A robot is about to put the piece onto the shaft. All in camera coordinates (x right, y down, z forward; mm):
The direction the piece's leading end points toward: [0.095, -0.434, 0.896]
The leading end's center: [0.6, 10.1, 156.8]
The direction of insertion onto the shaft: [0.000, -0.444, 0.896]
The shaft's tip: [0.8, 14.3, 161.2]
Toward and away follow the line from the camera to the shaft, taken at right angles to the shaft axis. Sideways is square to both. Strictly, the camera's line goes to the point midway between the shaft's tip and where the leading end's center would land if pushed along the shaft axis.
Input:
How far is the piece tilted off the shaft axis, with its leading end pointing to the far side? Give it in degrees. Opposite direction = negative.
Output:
1

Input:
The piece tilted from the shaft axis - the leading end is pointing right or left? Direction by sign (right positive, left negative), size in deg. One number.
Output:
5

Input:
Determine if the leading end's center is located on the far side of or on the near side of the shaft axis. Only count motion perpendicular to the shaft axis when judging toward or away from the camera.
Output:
near side
